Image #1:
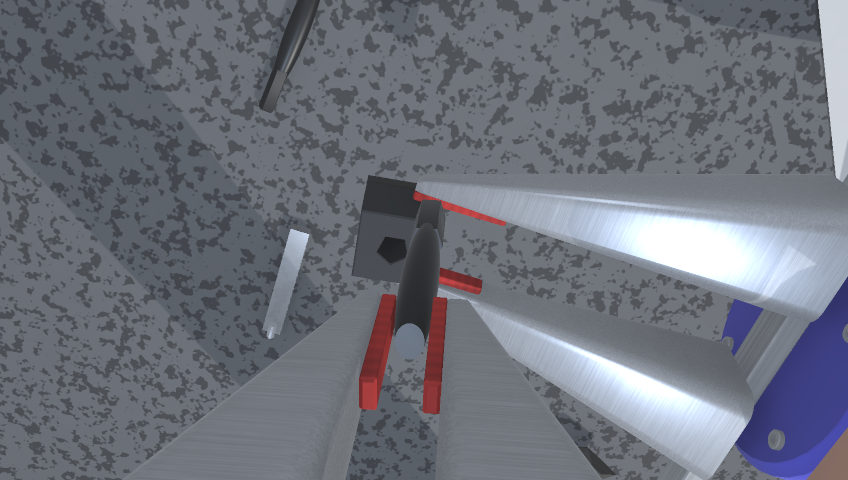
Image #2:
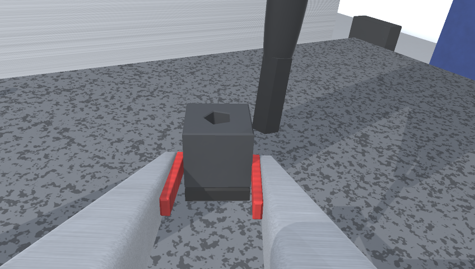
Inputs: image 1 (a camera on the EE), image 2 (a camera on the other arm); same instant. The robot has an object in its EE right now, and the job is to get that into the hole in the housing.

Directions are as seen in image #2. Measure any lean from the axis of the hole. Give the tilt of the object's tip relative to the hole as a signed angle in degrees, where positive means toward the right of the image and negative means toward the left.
-5°

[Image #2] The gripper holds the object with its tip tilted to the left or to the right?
The tip is tilted to the left.

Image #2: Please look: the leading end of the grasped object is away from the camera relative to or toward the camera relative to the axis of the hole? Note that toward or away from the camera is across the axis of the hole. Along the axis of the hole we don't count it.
toward

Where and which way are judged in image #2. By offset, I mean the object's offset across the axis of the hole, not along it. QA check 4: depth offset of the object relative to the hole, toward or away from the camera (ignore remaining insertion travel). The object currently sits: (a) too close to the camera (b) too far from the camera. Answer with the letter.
a

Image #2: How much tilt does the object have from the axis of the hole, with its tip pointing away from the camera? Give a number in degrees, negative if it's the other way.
-5

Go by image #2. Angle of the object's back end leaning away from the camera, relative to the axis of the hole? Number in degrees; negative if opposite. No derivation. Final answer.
5

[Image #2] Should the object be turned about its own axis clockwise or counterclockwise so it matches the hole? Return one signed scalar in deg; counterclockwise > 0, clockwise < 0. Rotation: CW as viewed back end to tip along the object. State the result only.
-9

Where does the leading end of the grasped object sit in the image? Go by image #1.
[431, 211]

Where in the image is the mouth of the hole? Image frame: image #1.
[392, 250]

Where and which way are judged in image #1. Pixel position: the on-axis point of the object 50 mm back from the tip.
[414, 310]

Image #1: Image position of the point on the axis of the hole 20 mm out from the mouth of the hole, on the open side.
[388, 293]

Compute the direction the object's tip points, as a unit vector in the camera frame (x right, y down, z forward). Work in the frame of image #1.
[0.06, -0.37, 0.93]

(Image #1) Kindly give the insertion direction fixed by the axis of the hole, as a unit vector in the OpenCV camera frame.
[0.00, -0.46, 0.89]

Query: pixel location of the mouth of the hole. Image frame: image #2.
[218, 117]

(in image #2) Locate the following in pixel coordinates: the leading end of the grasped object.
[265, 128]

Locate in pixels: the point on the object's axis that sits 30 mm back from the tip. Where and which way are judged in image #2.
[285, 9]

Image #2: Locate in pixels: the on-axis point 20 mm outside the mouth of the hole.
[218, 46]

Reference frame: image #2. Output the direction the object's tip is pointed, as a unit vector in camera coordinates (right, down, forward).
[-0.12, 0.89, 0.43]

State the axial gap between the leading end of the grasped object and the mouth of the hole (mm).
0.6 mm

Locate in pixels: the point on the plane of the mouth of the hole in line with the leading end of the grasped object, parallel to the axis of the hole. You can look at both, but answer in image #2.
[264, 130]

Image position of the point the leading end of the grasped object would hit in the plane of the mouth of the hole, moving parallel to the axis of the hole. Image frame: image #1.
[431, 210]

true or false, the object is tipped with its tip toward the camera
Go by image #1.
false
